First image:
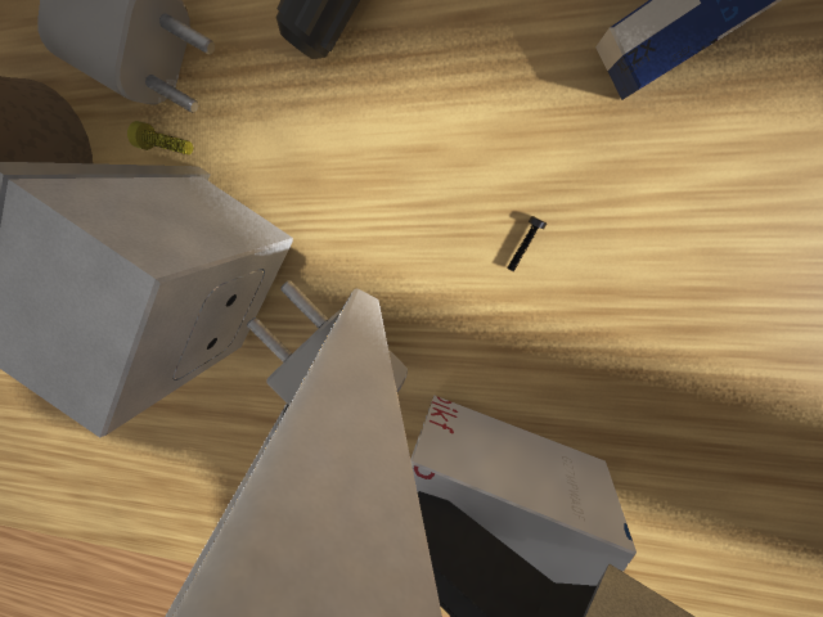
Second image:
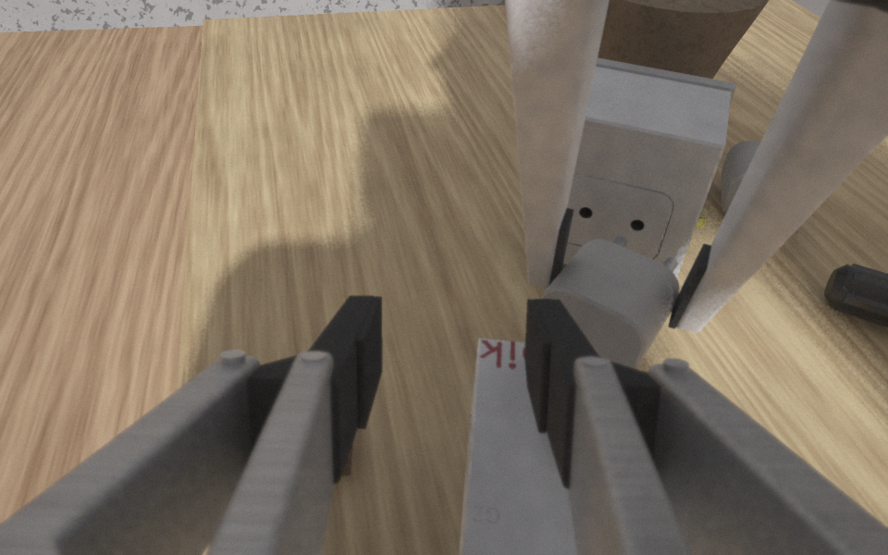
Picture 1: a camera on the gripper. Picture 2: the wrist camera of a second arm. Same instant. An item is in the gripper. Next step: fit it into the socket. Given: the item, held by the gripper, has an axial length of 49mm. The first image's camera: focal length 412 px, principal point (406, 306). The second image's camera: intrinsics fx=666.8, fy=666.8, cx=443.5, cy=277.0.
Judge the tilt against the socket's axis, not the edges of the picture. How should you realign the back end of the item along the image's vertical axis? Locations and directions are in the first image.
Tilt it up
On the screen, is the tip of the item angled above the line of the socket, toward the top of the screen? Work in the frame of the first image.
Yes
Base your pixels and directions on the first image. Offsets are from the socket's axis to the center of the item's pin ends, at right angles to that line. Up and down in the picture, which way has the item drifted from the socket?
Up
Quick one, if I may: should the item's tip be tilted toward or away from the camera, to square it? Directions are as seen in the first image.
Away
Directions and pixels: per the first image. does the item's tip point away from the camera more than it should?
no
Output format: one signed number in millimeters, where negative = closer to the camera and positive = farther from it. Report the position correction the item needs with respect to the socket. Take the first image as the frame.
6
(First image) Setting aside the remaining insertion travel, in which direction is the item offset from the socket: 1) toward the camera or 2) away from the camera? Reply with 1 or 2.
1
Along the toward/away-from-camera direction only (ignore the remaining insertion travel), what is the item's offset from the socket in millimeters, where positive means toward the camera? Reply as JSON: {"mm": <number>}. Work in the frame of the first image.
{"mm": 6}
